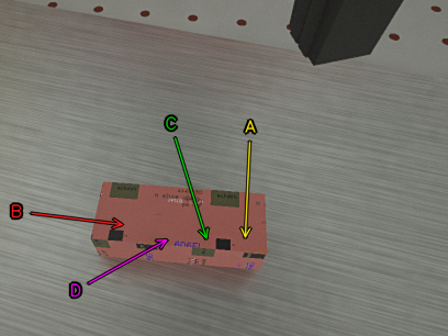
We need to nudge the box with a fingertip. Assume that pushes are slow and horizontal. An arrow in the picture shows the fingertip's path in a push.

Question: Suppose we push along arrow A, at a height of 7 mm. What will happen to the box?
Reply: It slides, and turns clockwise by about 30° (seen from above).
